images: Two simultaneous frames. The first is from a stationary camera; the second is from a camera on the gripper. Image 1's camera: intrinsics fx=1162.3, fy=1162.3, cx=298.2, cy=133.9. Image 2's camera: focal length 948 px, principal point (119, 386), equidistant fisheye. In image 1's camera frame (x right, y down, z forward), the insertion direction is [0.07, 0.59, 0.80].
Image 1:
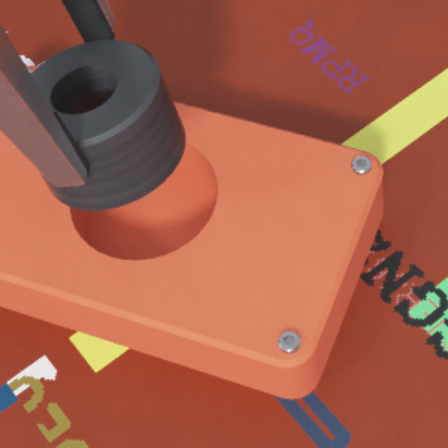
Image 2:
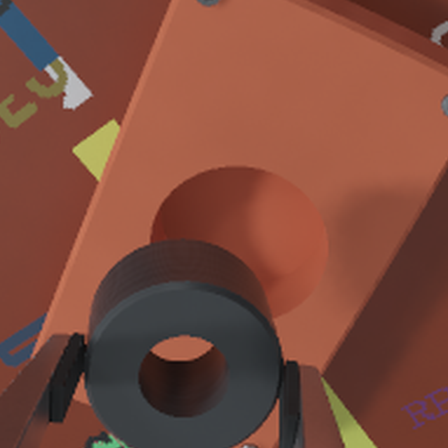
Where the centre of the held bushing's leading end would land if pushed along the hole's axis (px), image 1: (139, 226)
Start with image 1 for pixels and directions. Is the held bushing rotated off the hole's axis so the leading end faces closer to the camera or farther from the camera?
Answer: Closer
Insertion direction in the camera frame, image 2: [0.16, -0.60, 0.79]
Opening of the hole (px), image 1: (143, 195)
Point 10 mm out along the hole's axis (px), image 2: (236, 273)
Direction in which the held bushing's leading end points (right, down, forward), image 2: [0.02, -0.48, 0.88]
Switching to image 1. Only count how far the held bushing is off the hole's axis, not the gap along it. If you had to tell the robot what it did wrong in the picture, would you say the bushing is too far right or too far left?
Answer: I'd say it's too far left.
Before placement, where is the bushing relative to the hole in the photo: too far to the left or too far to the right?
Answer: It's too far to the left.
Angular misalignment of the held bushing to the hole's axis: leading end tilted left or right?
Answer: Right
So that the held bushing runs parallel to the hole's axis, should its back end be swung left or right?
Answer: Right
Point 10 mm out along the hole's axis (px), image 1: (136, 172)
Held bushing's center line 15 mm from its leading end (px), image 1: (91, 105)
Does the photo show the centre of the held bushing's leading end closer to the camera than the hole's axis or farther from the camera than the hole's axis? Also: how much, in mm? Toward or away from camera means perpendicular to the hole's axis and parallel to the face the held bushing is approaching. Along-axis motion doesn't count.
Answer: Closer, 8.1 mm
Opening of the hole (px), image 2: (238, 248)
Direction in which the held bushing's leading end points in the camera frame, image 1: [0.21, 0.68, 0.70]
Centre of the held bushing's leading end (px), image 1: (115, 153)
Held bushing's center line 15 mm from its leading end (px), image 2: (183, 364)
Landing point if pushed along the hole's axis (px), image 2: (195, 243)
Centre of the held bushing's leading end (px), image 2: (180, 324)
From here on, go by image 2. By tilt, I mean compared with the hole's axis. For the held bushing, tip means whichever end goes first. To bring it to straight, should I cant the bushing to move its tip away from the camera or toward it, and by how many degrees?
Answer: Tip toward the camera, 9°
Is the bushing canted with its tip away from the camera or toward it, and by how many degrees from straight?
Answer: Tip away from the camera, 9°
